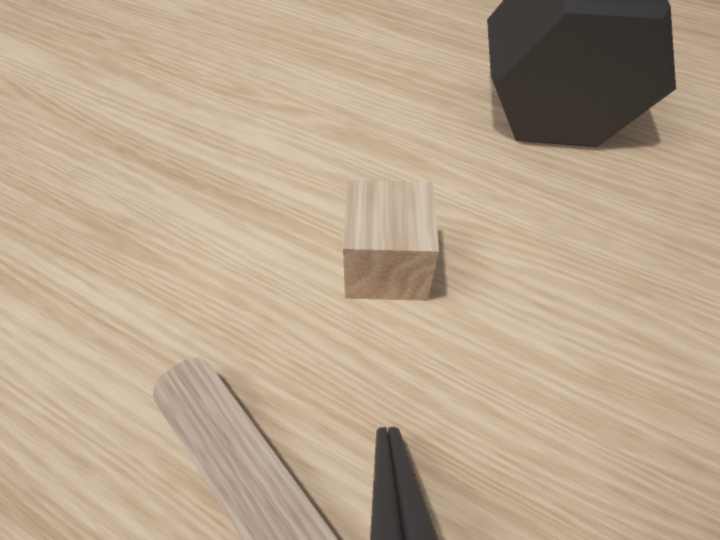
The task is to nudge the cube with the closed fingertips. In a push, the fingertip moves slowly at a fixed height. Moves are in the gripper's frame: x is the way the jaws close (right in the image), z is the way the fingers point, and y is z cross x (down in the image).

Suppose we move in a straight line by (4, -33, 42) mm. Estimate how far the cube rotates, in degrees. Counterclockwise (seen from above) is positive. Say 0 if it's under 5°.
0

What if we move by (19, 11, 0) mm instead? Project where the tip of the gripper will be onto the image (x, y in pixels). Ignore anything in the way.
(452, 464)

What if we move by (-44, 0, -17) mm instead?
(216, 483)

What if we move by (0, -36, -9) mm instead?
(390, 330)
